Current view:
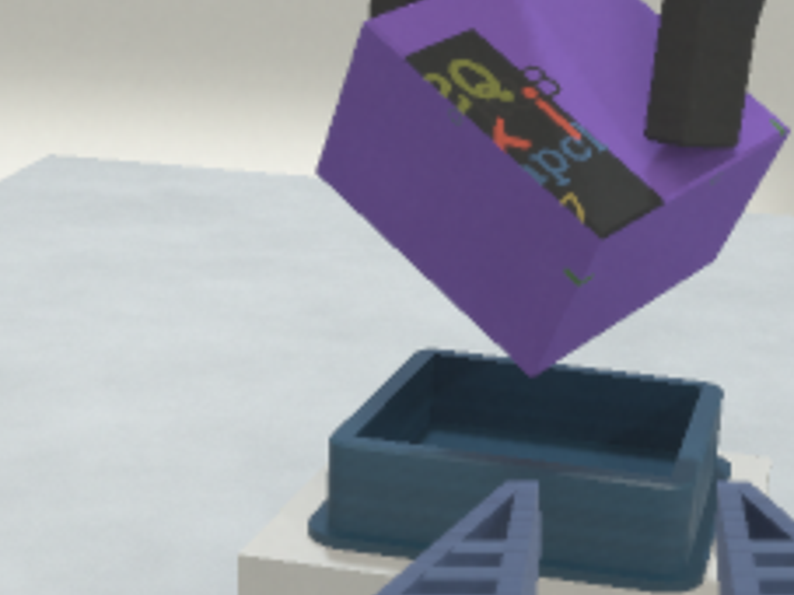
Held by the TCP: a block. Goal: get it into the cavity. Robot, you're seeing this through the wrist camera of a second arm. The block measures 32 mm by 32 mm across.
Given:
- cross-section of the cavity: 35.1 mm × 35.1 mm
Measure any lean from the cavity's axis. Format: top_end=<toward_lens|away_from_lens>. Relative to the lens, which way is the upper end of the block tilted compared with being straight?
top_end=toward_lens

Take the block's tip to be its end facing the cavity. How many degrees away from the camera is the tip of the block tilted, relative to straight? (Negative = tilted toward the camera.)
31°

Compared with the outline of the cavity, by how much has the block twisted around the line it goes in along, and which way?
Clockwise, 25°.

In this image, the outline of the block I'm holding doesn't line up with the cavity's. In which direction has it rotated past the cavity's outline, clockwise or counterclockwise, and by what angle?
Clockwise, 25°.

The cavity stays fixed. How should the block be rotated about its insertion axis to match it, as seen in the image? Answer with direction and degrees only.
counterclockwise 25 degrees

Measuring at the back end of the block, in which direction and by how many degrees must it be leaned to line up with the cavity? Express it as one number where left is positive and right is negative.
+16°

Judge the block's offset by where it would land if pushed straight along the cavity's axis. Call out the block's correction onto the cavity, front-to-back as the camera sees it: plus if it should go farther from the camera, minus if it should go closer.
+9 mm

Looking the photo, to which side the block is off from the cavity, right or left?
Left

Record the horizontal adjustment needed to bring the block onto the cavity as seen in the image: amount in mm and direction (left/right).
4 mm right

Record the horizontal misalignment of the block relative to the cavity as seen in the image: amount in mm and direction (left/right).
4 mm left
